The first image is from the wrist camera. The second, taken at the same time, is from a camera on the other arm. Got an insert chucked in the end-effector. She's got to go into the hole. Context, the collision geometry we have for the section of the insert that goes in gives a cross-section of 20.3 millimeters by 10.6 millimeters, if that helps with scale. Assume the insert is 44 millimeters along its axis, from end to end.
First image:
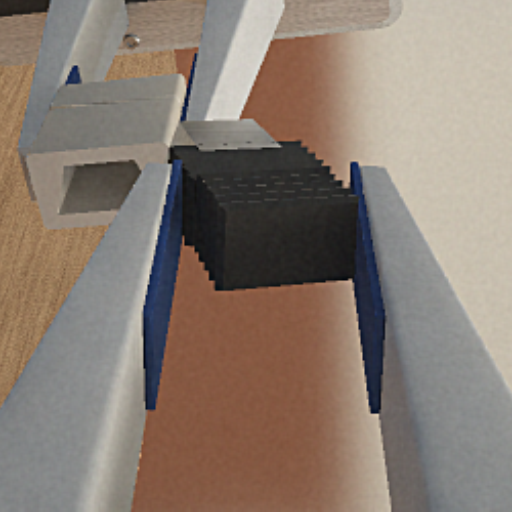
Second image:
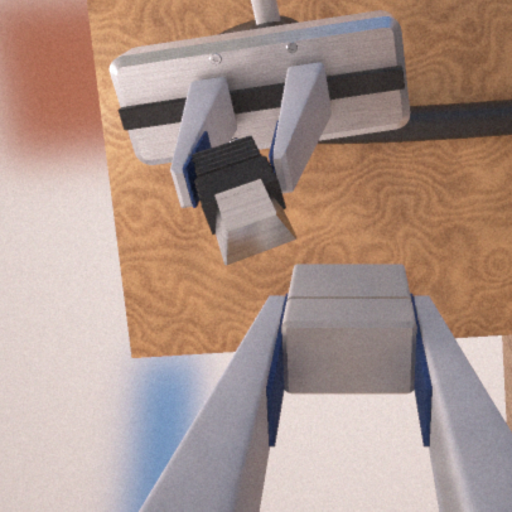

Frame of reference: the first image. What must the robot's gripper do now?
Swing the insert's tail end 14 degrees left and 21 degrees farther from the camera, pivoting on its tip. Twist it 12 degrees counterclockwise, as seen from its tail end. Shift the insert 18 mm left and 20 mm farther from the camera. Then slide it straight in.
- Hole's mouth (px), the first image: (104, 187)
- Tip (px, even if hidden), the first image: (213, 148)
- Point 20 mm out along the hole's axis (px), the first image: (81, 257)
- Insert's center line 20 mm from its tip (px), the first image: (243, 185)
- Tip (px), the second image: (257, 238)
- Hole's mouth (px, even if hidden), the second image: (349, 295)
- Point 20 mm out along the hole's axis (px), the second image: (349, 260)
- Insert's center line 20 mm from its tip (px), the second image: (241, 197)
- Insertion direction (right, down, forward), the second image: [0.00, 0.30, -0.96]
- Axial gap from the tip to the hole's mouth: 8 mm
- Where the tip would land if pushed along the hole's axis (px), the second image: (251, 252)
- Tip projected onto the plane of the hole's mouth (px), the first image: (217, 122)
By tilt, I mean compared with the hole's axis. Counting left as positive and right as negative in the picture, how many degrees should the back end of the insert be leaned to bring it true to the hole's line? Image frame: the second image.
-23°
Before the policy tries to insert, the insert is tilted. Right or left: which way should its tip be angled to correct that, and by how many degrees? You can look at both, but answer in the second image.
Left, 23 degrees
